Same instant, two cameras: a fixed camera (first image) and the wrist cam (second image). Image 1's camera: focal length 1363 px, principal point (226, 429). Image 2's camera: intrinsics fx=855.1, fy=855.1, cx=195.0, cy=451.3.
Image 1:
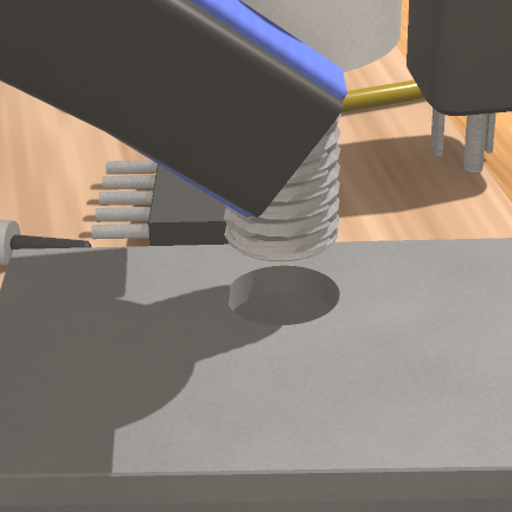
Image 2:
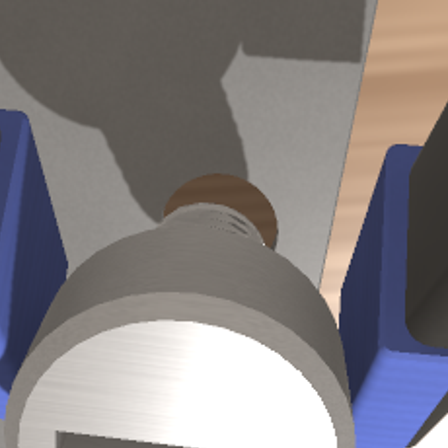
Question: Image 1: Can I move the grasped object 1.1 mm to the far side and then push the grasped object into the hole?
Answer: Yes. It's already straight, so go ahead.
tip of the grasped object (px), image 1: (281, 235)
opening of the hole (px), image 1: (282, 294)
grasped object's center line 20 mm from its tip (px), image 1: (280, 126)
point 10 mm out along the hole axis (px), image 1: (281, 245)
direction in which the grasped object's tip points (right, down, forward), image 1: [0.04, 0.80, 0.60]
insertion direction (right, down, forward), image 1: [0.04, 0.80, 0.60]
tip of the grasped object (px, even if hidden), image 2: (207, 261)
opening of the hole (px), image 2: (218, 233)
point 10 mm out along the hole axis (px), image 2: (215, 255)
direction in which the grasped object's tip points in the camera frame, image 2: [0.07, -0.57, 0.82]
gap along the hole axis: 12.6 mm
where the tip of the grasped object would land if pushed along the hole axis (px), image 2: (212, 232)
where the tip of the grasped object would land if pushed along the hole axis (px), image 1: (283, 297)
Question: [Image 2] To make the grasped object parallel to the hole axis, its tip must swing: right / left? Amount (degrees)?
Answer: 0°
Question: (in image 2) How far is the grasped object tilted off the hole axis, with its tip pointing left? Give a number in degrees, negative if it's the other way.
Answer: 0
